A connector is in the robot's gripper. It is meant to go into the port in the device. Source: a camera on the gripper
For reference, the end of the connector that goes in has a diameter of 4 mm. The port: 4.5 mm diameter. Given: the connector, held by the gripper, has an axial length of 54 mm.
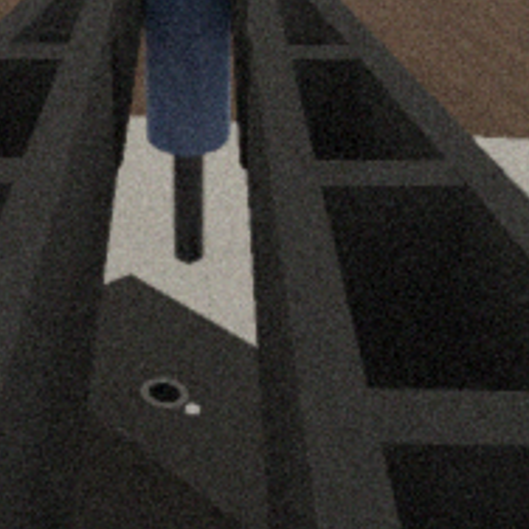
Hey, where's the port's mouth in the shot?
[164, 393]
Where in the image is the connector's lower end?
[189, 257]
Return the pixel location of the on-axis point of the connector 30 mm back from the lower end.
[187, 46]
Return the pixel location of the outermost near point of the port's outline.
[163, 403]
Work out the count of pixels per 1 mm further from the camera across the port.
4.5
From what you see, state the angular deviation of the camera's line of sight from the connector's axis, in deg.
54°
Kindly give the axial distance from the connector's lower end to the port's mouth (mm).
20.8 mm
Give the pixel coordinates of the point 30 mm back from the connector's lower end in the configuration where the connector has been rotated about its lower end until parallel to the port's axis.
[215, 35]
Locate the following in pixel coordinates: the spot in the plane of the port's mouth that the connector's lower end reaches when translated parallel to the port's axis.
[172, 402]
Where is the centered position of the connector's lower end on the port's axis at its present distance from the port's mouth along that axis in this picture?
[181, 249]
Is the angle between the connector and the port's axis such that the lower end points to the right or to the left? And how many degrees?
right, 6°
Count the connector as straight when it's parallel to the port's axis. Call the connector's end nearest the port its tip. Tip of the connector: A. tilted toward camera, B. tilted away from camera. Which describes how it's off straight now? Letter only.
B
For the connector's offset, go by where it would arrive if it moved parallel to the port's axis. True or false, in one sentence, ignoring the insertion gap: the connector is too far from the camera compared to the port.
False, it is not too far from the camera.
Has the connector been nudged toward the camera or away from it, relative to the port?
Toward it
